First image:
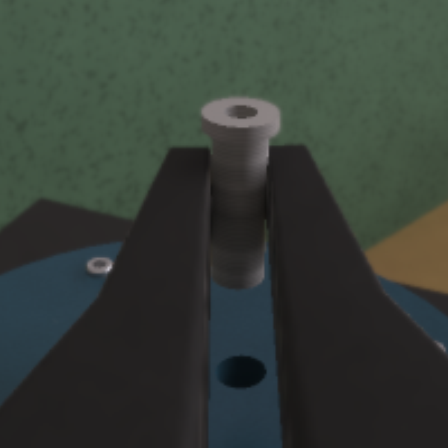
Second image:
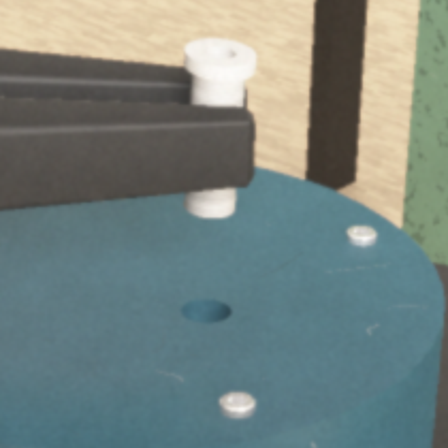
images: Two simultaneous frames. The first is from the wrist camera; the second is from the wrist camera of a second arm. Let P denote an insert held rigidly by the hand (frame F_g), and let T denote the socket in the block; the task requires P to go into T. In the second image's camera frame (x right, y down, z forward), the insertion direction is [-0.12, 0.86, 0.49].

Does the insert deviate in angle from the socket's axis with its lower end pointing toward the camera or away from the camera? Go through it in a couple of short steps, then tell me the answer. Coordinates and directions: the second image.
If it were straight, the insert would be seen about 65° from end-on
It's seen about 63° from end-on
Its top leans 65 - 63 = 2° toward the camera, so its lower end points away from the camera
Answer: Away

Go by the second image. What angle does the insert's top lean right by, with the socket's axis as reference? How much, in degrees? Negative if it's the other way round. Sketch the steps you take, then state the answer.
Lower end at (209, 206)
20 mm back along its center line: (219, 72)
If it were straight, that would be at (212, 69)
The difference has a component of 6.9 px right
At about 7.68 px/mm, that's 6.9 / 7.68 = 0.9 mm
Its top leans asin(0.9 / 20) = 3° that way, so its lower end points left
Answer: 3
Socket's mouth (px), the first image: (240, 371)
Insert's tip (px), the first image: (237, 275)
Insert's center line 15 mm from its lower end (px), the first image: (239, 170)
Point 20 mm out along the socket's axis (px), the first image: (236, 252)
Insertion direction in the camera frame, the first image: [-0.03, 0.87, 0.49]
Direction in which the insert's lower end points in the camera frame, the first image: [-0.06, 0.89, 0.45]
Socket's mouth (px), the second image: (206, 310)
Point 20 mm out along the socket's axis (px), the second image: (209, 182)
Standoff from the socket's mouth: 16.4 mm
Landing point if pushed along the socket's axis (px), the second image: (206, 310)
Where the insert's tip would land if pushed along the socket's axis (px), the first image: (240, 371)
